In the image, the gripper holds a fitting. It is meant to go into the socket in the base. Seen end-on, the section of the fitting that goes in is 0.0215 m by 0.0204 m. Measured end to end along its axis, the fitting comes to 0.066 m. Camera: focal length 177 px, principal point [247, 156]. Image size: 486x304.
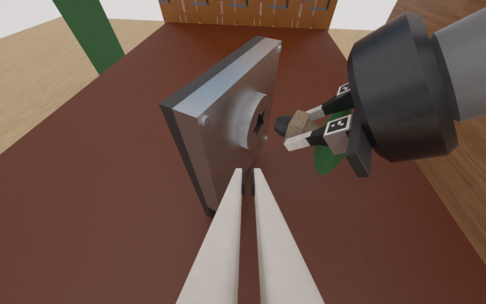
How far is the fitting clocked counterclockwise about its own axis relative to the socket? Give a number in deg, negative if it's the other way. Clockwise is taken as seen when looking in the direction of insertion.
-8

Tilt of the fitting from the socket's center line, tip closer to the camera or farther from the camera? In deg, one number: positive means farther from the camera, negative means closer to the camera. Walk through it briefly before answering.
If it were straight, the fitting would be seen about 79° from end-on
It's seen about 79° from end-on
Its back end leans 79 - 79 = 0°
Answer: 0
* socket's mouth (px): [259, 123]
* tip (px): [276, 122]
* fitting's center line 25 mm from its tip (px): [301, 130]
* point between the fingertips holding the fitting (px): [294, 131]
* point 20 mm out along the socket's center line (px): [278, 129]
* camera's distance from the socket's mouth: 17.7 cm
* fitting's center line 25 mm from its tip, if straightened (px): [301, 130]
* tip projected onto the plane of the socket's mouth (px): [262, 117]
